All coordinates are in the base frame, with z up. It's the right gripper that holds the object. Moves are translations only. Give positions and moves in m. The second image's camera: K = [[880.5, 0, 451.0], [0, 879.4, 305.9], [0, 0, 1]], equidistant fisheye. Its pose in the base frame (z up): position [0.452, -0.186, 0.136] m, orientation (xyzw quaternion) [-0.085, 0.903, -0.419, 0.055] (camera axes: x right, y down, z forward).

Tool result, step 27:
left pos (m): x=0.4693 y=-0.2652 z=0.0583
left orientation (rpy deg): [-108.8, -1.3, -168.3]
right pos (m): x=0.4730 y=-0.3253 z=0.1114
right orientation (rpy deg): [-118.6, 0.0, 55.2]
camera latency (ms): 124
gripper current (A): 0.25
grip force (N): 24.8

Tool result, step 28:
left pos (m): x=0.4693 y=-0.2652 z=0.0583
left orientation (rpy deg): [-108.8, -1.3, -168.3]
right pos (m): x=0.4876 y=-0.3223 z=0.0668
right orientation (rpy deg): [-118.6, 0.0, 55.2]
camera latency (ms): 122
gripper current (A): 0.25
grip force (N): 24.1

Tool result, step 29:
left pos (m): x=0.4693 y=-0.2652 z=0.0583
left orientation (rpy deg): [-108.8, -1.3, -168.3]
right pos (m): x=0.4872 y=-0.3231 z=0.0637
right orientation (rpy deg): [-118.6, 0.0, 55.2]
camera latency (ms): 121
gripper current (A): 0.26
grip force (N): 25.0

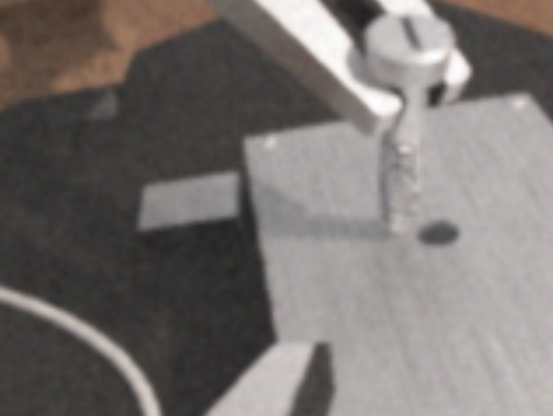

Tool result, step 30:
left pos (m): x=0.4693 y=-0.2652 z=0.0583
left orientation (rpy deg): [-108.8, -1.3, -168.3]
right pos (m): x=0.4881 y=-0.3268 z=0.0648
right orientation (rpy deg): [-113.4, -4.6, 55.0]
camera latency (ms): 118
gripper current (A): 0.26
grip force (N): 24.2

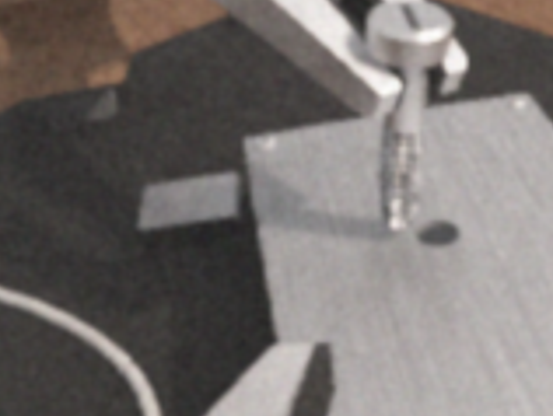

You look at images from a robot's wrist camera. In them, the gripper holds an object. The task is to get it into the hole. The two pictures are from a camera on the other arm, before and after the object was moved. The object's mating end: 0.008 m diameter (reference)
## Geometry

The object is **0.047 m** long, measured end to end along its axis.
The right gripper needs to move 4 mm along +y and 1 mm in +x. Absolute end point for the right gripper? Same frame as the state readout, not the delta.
x=0.4891 y=-0.3228 z=0.0648
